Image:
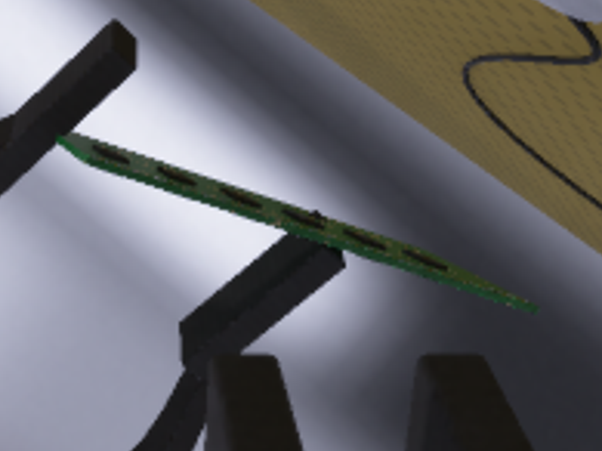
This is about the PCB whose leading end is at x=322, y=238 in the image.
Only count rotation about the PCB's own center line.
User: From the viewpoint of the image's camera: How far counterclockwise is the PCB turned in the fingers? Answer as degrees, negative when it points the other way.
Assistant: 23

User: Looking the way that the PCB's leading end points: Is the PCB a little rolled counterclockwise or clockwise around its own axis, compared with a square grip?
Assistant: Clockwise

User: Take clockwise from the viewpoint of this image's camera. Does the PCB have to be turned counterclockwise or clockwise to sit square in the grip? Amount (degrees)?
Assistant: Clockwise, 23°
